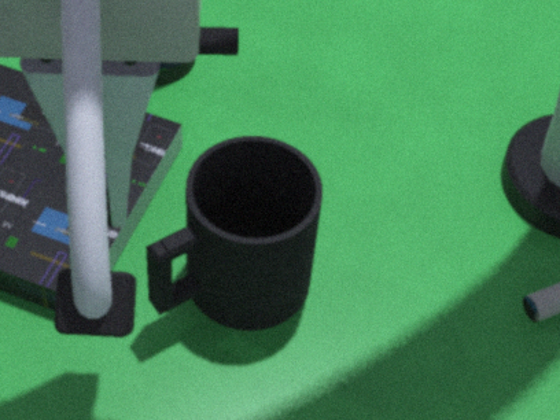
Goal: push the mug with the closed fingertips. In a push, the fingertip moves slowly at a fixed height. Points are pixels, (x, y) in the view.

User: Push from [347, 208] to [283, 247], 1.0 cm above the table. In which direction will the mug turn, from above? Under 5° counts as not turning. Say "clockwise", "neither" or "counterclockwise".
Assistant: neither
